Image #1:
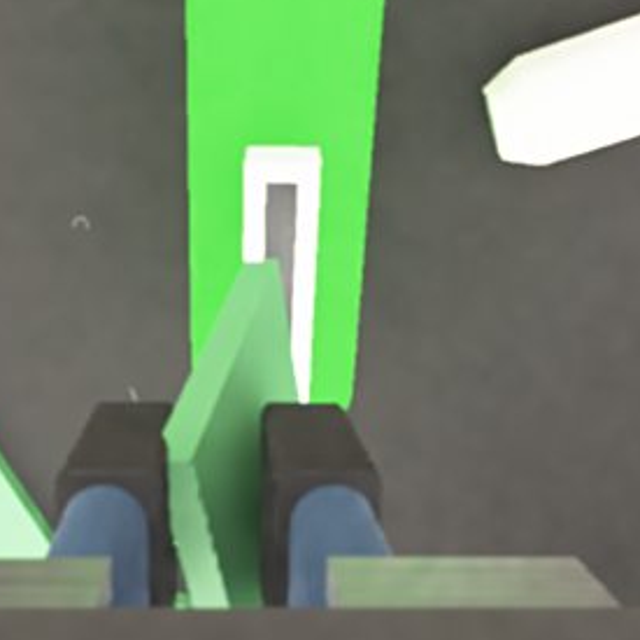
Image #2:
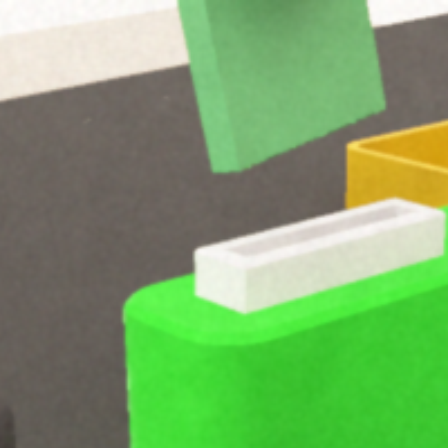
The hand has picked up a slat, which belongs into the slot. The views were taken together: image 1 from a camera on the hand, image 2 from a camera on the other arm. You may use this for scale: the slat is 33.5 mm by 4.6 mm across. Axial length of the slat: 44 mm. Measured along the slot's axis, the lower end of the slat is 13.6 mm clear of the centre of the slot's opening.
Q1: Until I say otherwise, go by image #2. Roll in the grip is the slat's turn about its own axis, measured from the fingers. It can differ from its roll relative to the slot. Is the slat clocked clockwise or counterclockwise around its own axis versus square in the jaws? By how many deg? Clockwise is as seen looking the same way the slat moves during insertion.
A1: Counterclockwise, 11°
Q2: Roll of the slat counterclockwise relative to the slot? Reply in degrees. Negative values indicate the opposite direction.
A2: 10
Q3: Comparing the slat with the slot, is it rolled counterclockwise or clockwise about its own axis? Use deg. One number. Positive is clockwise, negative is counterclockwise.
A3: -10
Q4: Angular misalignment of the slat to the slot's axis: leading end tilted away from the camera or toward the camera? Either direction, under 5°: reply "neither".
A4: neither
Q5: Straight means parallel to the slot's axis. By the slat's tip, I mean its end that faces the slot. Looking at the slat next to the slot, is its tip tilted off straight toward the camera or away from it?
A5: Its tip is tilted off toward the camera.
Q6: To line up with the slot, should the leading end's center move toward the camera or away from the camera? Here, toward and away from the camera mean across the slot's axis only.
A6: Away
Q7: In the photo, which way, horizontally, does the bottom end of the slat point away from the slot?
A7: Right
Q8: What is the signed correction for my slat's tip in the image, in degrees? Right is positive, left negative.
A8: -12°
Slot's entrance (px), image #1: [278, 291]
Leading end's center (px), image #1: [280, 363]
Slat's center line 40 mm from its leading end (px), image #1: [210, 549]
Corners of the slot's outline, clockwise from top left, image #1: [264, 180], [300, 181], [290, 389], [259, 388]
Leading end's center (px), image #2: [303, 139]
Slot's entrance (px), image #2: [324, 229]
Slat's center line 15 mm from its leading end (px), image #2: [282, 25]
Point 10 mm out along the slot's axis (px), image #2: [326, 159]
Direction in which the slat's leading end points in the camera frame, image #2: [0.20, 0.89, 0.40]
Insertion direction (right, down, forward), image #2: [0.01, 0.88, 0.48]
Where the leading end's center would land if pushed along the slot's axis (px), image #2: [302, 237]
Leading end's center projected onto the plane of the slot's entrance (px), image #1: [281, 321]
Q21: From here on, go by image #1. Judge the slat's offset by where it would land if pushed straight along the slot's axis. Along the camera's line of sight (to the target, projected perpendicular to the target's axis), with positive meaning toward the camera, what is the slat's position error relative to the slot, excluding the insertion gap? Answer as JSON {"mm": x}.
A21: {"mm": -5.0}
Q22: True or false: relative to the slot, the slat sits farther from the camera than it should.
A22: True
